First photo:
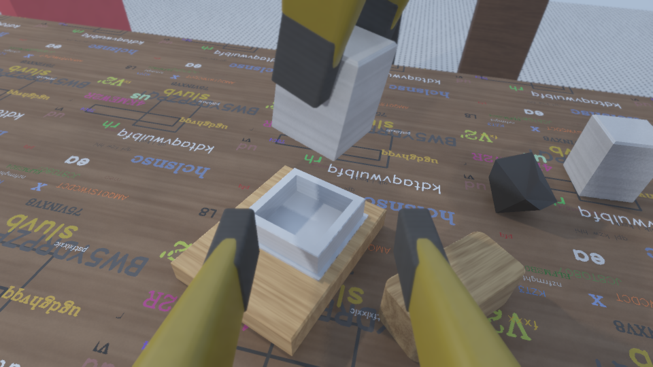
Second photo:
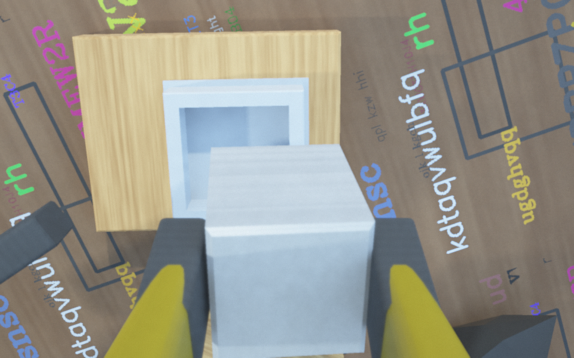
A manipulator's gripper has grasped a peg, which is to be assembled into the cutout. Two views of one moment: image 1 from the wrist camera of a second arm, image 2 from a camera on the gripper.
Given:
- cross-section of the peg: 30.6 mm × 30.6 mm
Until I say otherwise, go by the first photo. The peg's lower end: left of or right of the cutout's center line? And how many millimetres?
7.3 mm right

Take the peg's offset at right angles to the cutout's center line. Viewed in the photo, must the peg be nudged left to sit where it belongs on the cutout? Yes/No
Yes

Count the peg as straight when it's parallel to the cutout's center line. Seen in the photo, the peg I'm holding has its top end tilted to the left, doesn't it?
No

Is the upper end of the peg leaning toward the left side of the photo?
No

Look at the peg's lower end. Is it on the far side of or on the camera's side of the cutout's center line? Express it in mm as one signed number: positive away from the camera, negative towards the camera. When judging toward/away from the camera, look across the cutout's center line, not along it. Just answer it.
9.6

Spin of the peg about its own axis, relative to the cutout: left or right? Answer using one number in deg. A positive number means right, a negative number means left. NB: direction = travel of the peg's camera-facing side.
-1
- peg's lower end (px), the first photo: [322, 130]
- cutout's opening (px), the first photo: [304, 206]
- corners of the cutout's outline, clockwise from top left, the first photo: [253, 213], [296, 174], [353, 200], [314, 245]
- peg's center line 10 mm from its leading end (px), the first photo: [326, 110]
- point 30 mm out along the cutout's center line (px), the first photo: [304, 155]
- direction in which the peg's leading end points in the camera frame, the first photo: [-0.19, 0.73, 0.66]
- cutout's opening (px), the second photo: [236, 159]
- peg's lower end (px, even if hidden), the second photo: [275, 200]
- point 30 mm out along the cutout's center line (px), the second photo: [229, 190]
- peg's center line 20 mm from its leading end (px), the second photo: [281, 241]
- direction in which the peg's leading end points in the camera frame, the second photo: [-0.09, -0.42, 0.90]
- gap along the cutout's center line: 36.1 mm
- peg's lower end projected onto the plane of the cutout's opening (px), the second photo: [275, 161]
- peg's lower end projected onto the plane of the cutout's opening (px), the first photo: [320, 192]

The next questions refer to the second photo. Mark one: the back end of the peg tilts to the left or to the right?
right
